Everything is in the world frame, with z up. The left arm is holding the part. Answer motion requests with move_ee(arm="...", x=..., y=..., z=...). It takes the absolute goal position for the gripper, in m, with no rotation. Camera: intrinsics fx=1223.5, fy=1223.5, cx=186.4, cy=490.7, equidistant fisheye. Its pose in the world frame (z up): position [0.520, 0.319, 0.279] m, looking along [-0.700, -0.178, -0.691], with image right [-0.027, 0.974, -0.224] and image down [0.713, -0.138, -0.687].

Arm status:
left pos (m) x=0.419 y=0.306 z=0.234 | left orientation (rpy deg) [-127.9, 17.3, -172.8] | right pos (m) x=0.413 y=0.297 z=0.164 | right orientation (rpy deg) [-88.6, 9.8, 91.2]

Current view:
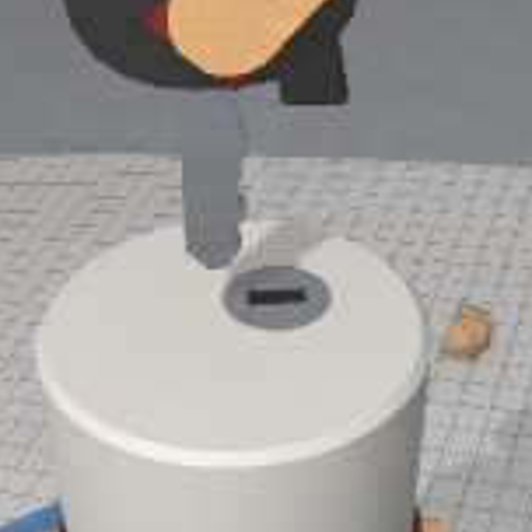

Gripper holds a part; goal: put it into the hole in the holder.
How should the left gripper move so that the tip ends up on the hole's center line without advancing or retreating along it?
move_ee(arm="left", x=0.416, y=0.313, z=0.233)
